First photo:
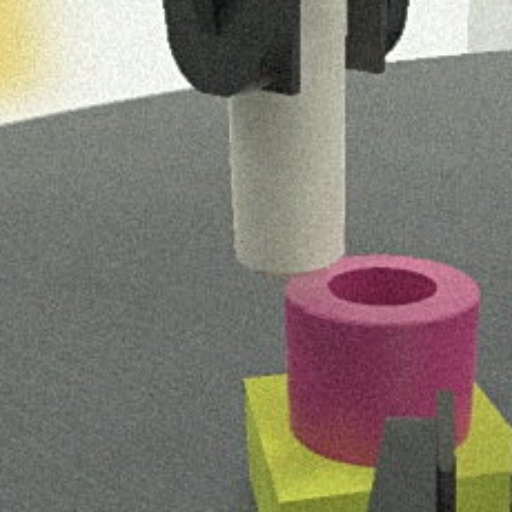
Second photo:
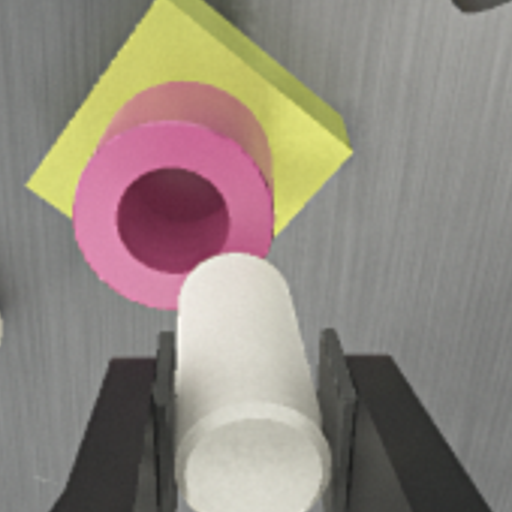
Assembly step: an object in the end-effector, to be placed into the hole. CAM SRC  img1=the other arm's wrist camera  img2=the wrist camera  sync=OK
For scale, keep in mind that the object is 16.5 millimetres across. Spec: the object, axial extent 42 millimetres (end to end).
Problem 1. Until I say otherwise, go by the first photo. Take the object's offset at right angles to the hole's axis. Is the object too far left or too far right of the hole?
left
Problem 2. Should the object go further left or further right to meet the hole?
right
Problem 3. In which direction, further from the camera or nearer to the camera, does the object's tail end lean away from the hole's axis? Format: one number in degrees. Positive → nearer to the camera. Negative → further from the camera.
5
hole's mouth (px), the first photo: [382, 285]
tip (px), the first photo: [290, 257]
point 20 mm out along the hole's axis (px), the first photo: [385, 159]
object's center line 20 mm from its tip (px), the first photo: [287, 130]
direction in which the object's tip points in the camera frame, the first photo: [-0.03, 0.84, 0.53]
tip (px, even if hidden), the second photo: [234, 301]
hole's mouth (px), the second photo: [172, 222]
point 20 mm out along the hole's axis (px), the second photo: [158, 283]
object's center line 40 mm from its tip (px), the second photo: [252, 463]
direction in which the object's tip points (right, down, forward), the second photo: [0.01, -0.46, 0.89]
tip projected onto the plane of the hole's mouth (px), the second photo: [234, 287]
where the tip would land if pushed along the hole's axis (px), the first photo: [290, 287]
